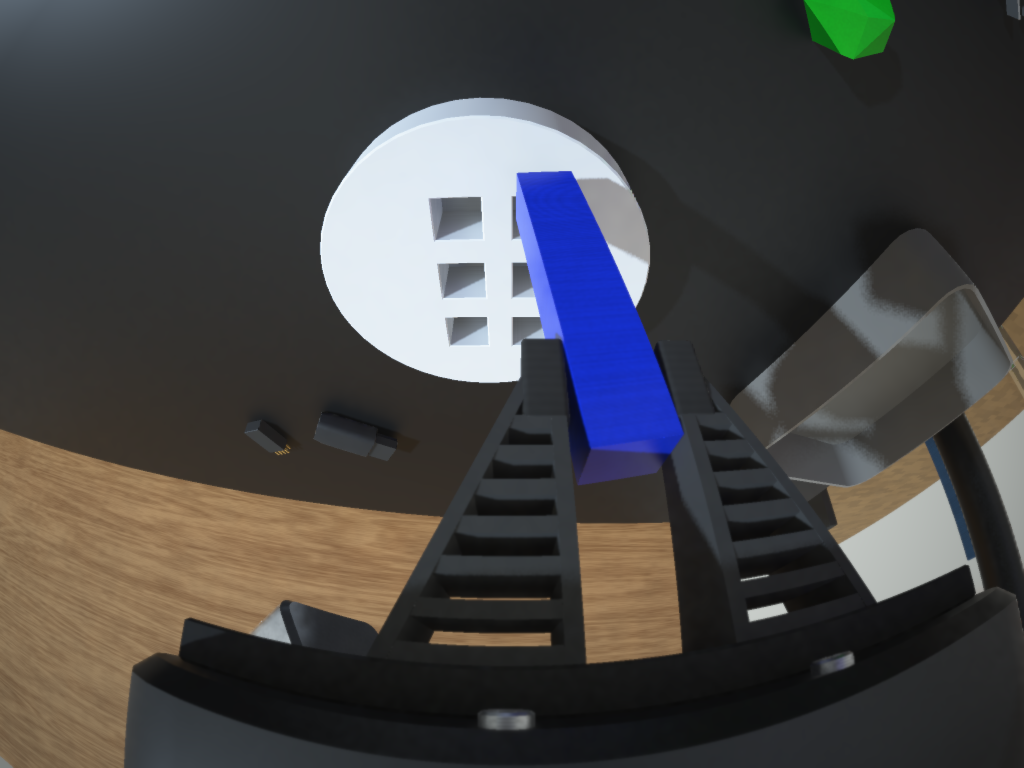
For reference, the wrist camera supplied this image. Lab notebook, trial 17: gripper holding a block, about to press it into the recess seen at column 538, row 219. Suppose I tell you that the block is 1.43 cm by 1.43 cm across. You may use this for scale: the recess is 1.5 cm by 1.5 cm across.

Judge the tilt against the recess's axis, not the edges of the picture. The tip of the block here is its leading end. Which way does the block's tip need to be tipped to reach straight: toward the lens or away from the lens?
Away from the lens, by 5°.
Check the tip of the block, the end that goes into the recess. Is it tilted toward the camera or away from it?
Toward the camera
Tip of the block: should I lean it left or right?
Right.
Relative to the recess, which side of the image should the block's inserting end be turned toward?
Right
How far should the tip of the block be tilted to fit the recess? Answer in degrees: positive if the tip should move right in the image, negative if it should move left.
+7°
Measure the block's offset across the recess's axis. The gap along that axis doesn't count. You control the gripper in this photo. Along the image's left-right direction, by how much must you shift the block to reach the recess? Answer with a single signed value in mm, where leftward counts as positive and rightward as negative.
+2.1 mm
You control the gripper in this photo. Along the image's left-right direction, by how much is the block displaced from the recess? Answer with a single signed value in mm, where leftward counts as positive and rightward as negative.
-2.1 mm
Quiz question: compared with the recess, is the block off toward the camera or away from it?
Toward it
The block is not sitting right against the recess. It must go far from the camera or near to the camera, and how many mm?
Far from the camera, by 13.2 mm.
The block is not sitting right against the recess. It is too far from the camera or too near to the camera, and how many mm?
Too near to the camera, by 13.2 mm.
